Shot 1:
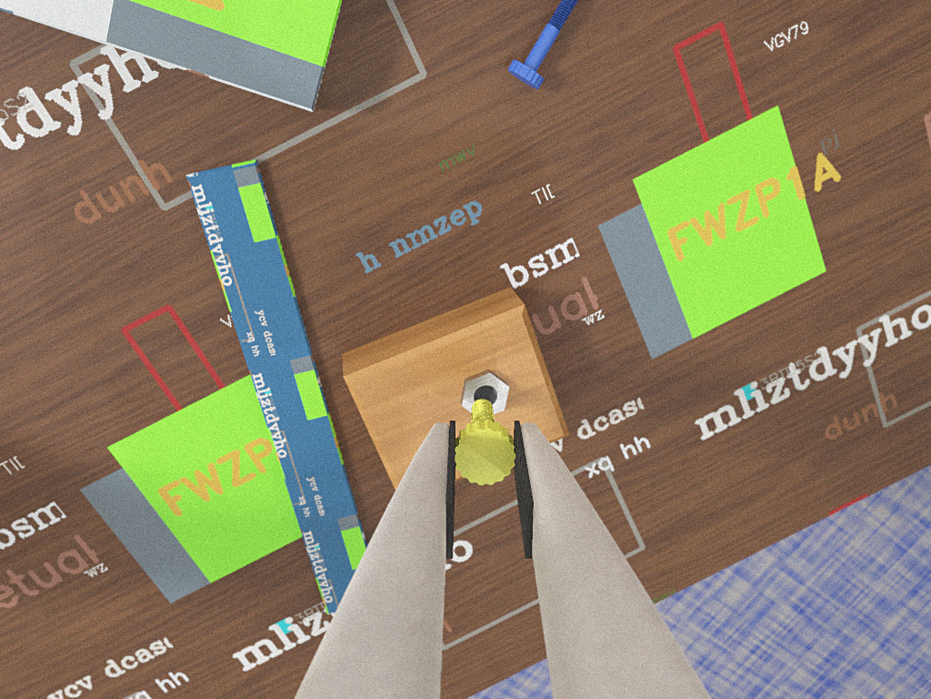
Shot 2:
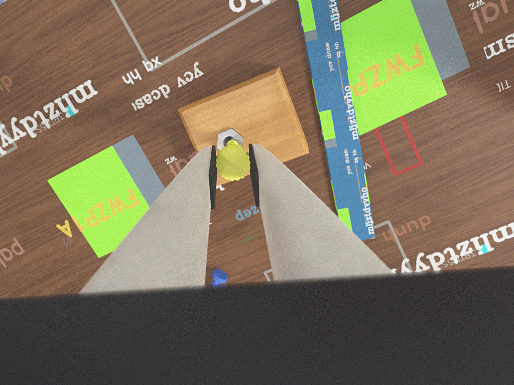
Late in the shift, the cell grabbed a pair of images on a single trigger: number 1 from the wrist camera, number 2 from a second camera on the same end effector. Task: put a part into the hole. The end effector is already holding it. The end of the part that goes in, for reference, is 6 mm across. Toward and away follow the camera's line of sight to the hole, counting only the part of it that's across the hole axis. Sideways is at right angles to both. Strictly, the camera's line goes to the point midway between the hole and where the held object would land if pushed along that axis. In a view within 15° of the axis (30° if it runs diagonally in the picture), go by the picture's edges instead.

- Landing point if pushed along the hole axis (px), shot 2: (234, 142)
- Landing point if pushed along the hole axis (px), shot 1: (477, 397)
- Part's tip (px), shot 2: (232, 145)
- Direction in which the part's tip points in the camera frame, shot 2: [-0.07, -0.35, 0.93]
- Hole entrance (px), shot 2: (229, 142)
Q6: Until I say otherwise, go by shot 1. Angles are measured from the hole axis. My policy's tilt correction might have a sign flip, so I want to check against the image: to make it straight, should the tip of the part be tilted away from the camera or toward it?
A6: The tip should be tilted toward the camera.
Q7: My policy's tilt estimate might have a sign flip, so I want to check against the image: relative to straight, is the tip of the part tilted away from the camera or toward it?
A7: The tip is tilted away from the camera.
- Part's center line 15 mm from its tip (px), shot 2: (232, 154)
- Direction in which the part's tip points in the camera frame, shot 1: [0.00, -0.30, 0.95]
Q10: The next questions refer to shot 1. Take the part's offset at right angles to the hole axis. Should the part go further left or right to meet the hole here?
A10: right
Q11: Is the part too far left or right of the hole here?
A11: left
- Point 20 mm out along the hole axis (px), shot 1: (500, 427)
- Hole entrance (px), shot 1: (485, 396)
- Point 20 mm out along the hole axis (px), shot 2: (223, 152)
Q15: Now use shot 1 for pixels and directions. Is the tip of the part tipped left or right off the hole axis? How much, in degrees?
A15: Right, 7 deg
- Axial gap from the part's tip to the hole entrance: 7.8 mm
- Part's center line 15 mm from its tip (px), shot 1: (483, 431)
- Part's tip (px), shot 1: (482, 409)
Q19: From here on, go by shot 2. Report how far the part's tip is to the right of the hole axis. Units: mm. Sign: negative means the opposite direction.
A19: 2.4
